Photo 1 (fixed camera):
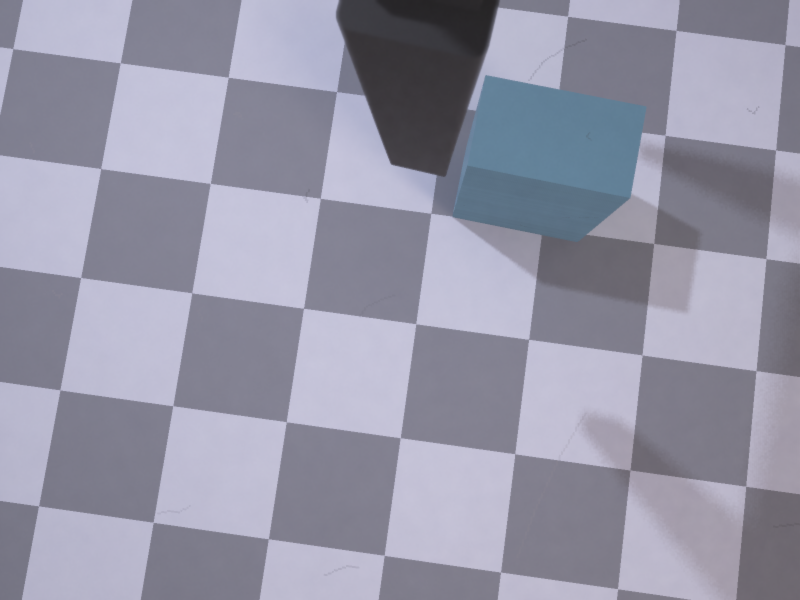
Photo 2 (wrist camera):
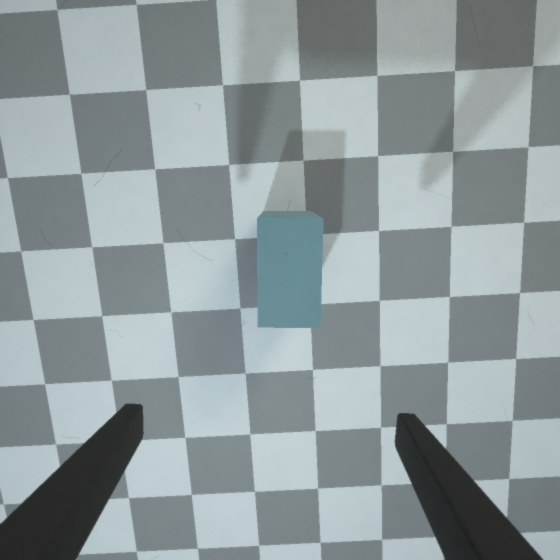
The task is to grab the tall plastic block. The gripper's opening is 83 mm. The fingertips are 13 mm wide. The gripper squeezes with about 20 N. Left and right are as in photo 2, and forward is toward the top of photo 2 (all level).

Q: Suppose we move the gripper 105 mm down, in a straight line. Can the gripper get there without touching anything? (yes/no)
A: yes

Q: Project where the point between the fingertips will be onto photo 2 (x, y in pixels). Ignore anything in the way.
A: (274, 325)

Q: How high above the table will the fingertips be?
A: 39 mm

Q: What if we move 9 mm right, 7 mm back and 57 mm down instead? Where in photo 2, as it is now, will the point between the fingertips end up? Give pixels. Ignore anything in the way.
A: (292, 371)

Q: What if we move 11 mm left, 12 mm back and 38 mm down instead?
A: (244, 402)
